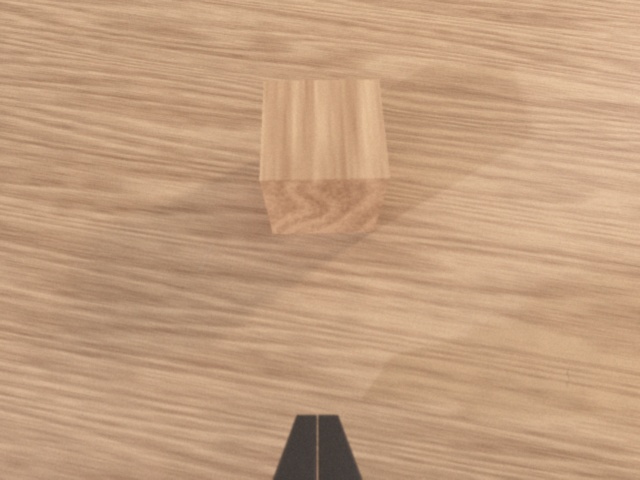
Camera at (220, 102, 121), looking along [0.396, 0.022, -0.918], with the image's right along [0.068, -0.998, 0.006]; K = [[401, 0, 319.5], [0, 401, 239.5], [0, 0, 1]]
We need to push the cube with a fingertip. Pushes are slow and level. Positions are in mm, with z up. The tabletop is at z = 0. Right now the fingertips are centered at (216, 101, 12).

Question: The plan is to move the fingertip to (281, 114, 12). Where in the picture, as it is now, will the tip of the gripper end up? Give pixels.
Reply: (292, 196)

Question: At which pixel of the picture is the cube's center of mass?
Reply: (322, 161)

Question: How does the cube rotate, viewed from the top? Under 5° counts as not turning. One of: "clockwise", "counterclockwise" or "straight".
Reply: clockwise

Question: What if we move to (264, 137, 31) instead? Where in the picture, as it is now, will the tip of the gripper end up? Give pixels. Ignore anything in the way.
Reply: (191, 211)
